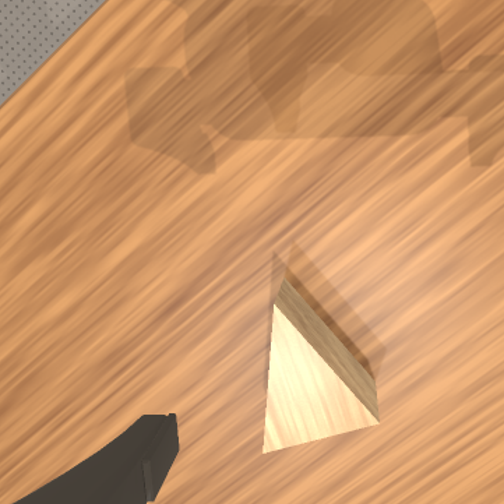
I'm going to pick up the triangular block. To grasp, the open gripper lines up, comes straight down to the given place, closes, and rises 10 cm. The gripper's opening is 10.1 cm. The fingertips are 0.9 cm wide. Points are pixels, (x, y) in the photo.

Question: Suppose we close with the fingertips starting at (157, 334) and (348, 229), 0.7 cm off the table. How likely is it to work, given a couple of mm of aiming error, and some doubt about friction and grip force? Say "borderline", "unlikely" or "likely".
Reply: unlikely
